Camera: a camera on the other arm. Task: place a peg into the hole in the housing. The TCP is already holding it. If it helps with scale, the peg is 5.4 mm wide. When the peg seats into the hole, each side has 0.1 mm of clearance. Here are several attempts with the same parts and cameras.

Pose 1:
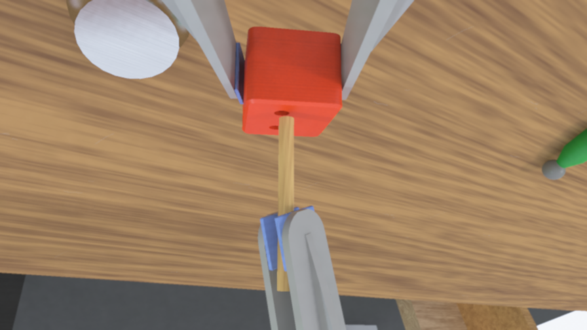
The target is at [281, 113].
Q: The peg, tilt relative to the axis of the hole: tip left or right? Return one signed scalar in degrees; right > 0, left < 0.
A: 0

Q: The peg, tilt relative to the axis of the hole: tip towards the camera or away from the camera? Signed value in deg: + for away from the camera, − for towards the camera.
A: 0

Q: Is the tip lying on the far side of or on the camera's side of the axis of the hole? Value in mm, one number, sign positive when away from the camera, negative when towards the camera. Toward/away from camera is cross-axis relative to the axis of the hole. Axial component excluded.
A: -0.2
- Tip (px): [286, 118]
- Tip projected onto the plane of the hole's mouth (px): [286, 113]
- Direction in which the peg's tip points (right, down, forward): [0.01, -0.98, 0.21]

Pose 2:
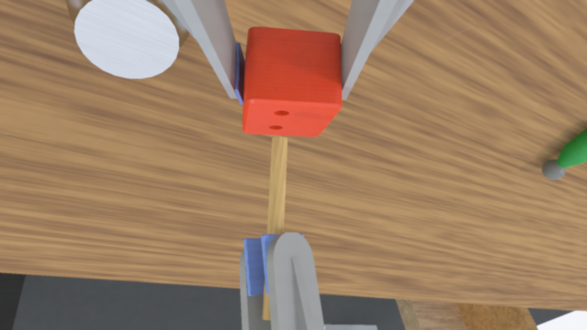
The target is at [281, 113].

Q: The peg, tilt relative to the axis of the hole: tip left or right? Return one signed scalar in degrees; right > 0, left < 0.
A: 2

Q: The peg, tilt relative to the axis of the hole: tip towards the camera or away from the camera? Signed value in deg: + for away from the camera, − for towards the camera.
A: 2

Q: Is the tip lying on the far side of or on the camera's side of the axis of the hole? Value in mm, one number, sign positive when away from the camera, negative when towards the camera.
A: -2.7
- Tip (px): [280, 138]
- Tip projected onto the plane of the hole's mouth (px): [280, 110]
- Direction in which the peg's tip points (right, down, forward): [0.04, -0.97, 0.25]

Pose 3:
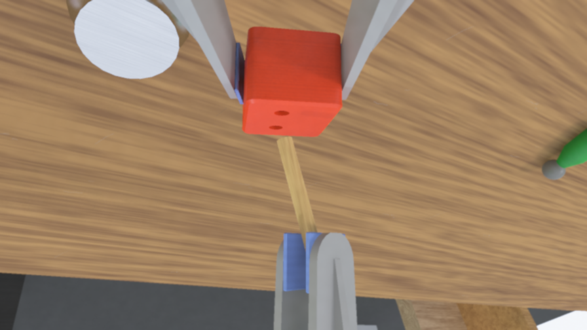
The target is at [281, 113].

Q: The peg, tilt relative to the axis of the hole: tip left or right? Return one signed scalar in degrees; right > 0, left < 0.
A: -15

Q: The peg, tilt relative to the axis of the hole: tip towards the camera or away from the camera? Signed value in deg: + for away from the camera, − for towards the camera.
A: 1

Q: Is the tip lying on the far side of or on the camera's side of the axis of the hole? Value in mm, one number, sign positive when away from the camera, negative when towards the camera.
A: -3.9
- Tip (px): [284, 139]
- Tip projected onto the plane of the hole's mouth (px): [284, 109]
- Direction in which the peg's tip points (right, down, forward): [-0.25, -0.94, 0.21]

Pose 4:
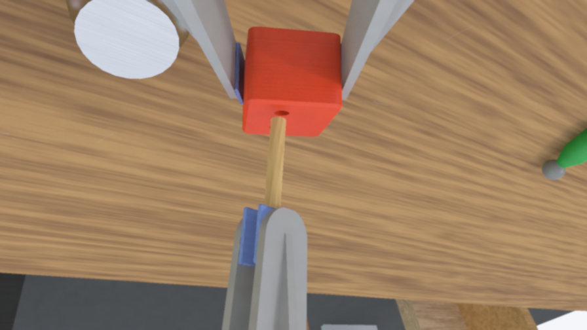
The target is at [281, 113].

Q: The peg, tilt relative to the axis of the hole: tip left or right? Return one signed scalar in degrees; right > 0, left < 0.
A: 3

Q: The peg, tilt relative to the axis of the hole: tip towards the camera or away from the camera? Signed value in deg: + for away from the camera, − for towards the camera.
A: 9

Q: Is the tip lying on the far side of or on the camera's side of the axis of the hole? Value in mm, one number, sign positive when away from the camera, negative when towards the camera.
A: -1.4
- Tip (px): [278, 120]
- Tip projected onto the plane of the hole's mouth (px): [278, 111]
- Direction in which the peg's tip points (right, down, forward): [0.06, -0.93, 0.35]

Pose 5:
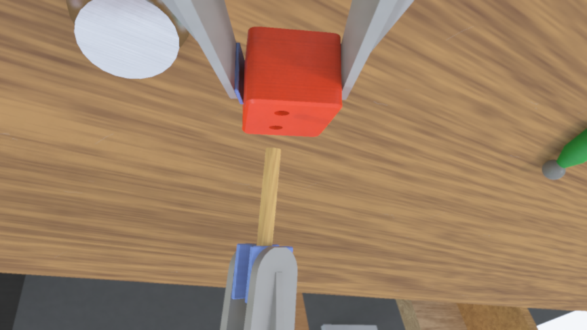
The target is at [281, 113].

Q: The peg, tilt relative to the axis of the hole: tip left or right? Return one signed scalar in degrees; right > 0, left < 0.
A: 5

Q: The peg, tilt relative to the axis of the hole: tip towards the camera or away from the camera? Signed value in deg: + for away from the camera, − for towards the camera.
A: -4

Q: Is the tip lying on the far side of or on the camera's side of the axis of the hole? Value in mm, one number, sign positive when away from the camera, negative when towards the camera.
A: -1.0
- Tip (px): [273, 149]
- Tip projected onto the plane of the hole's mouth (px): [274, 112]
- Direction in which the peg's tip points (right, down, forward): [0.09, -0.99, 0.14]

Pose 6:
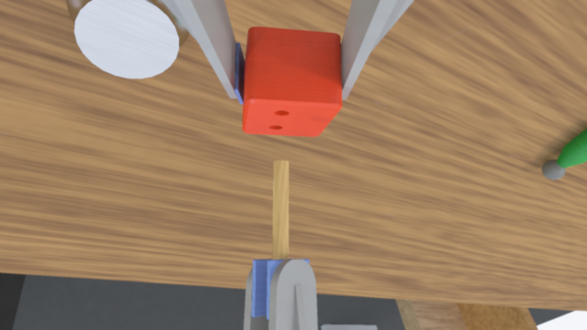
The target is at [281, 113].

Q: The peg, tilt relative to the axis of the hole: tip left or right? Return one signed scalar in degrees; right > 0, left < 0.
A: 0

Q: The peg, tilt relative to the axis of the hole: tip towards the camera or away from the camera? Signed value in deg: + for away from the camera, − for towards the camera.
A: 0

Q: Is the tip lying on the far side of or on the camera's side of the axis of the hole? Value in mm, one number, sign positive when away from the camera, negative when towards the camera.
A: 0.0
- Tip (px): [281, 161]
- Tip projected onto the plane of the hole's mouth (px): [281, 113]
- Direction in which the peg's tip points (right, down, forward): [0.01, -0.98, 0.21]

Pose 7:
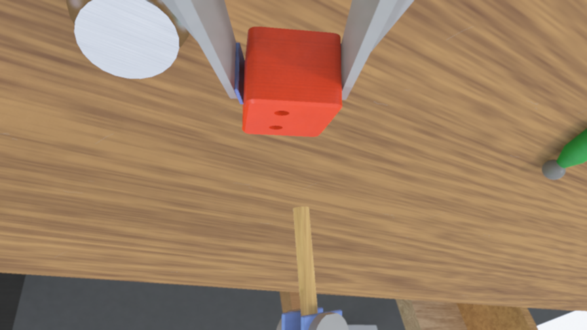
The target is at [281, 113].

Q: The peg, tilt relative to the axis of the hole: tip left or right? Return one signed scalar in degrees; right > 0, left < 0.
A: -4

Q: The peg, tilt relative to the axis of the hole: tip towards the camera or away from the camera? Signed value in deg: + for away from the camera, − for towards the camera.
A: 3

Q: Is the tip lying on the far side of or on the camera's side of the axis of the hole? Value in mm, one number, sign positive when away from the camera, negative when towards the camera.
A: -1.2
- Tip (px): [301, 207]
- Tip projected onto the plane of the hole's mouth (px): [300, 112]
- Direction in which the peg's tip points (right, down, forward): [-0.07, -0.96, 0.26]

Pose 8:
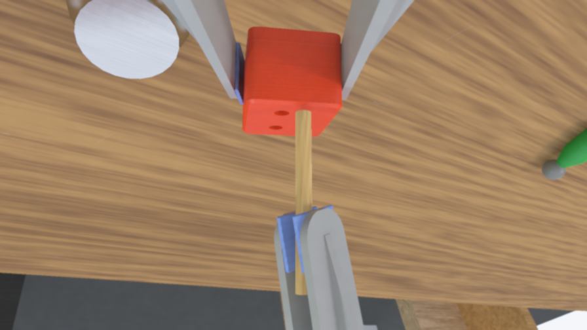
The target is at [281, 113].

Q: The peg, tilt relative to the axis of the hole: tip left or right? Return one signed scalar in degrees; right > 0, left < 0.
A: 0

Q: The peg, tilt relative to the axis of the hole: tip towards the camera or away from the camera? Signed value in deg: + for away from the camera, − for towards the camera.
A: 0

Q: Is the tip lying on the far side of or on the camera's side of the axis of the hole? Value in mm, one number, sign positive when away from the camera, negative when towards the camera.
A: -7.7
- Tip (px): [303, 112]
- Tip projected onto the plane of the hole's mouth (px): [303, 105]
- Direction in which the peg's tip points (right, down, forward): [0.00, -0.98, 0.20]
